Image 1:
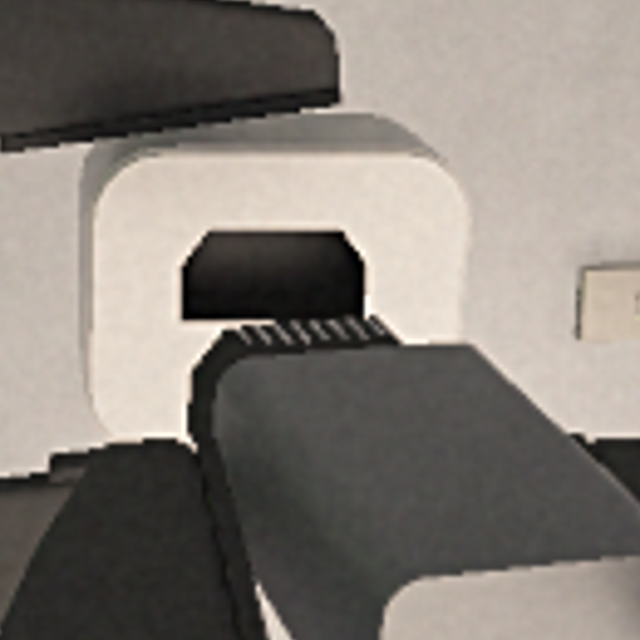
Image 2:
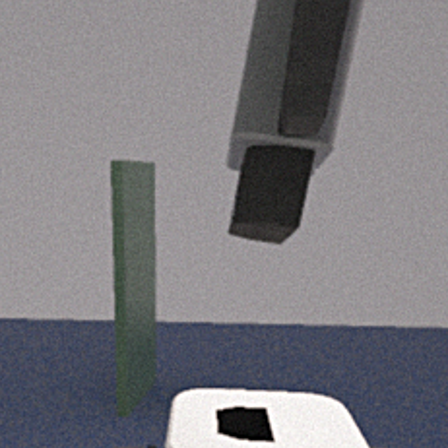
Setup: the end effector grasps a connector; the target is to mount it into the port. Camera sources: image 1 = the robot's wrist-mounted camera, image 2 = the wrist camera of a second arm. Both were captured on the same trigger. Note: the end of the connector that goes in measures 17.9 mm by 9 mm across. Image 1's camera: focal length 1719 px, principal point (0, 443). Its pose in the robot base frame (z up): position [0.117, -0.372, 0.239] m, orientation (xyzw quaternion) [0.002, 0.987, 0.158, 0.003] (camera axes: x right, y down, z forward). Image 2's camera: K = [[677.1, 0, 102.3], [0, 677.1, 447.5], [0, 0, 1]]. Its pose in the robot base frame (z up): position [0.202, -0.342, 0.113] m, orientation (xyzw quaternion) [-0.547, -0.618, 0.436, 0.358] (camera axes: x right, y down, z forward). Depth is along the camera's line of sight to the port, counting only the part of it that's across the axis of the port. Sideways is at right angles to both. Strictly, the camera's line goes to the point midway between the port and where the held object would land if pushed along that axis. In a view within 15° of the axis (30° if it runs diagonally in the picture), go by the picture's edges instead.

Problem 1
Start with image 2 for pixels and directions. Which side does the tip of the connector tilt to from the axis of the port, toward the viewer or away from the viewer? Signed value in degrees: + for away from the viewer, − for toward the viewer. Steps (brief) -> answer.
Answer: If it were straight, the connector would be seen about 86° from end-on
It's seen about 98° from end-on
Its tail end leans 98 - 86 = 12° away from the viewer, so its tip points toward the viewer
Answer: -12
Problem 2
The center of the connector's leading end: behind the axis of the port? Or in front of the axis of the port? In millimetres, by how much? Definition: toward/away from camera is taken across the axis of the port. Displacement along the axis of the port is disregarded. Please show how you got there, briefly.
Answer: Image 2: tip at (259, 233), port at (243, 422)
Image 1: tip at (295, 371), port at (273, 275)
Let g be the gap along the axis, d the offset away from image 2's camera, and s the offset to the right in image 2
s ≈ 0.0 mm
In image 2 it looks 28.3 mm out along the axis: 0.94 g + 0.33 d = 28.3
In image 1 it looks -2.1 mm across the axis (right is positive): 0.83 d - 0.56 s = -2.1
Solving: g = 31.0 mm, d = -2.5 mm
Answer: 2.5 mm in front
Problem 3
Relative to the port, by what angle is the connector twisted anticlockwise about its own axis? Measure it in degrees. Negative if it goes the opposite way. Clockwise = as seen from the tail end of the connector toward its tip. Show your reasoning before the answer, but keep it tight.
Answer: Across its tip, its midline runs from (229, 228) to (289, 238)
Matched to the port, that would run from (229, 228) to (289, 238)
So it's rolled about 0°
Answer: 0
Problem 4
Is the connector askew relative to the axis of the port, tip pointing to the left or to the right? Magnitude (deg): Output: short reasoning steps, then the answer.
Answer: Tip at (259, 233)
10 mm back along its center line: (273, 163)
If it were straight, that would be at (266, 160)
The difference has a component of 8.1 px to the right
At about 7.05 px/mm, that's 8.1 / 7.05 = 1.1 mm
Its tail end leans asin(1.1 / 10) = 6° that way, so its tip points to the left
Answer: 6 degrees left
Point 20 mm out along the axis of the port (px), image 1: (305, 334)
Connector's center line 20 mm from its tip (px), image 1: (393, 491)
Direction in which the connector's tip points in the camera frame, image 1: [-0.20, -0.46, 0.87]
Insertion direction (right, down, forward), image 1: [0.01, -0.35, 0.94]
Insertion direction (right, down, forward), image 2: [0.00, 0.93, 0.37]
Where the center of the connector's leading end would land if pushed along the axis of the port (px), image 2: (242, 427)
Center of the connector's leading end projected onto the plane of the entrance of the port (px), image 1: (247, 273)
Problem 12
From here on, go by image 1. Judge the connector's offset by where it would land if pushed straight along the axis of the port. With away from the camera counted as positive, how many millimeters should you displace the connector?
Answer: 1.4 mm
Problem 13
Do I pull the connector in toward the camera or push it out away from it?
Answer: Push it out away from the camera, 1.4 mm.
